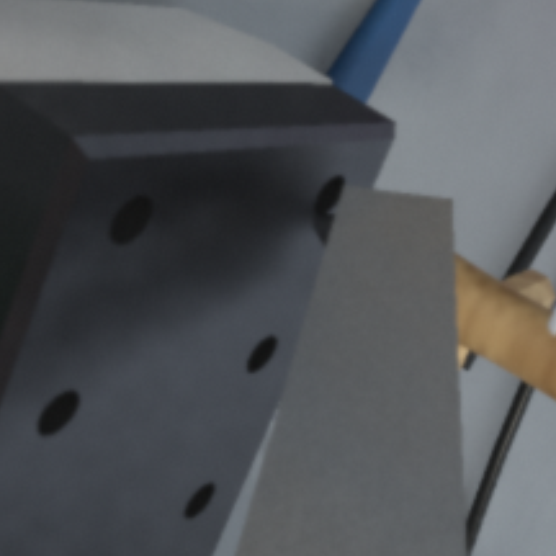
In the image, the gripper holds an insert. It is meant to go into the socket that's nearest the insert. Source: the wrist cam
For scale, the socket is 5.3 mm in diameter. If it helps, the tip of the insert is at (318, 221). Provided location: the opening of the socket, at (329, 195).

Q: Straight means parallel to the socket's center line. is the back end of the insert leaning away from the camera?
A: yes
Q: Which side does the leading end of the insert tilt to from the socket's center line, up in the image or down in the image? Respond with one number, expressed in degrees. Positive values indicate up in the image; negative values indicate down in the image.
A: -4
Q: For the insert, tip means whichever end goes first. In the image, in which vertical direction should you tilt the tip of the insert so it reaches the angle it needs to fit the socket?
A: Up
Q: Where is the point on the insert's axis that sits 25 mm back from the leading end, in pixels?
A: (507, 328)
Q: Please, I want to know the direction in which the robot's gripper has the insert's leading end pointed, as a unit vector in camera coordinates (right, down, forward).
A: [-0.81, -0.43, 0.40]
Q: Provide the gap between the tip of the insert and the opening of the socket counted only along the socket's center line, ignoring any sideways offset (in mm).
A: 0.5 mm
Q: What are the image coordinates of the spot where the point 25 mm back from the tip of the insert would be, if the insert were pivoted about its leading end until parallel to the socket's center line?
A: (496, 339)
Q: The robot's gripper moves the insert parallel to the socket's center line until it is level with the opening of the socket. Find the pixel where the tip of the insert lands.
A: (314, 218)
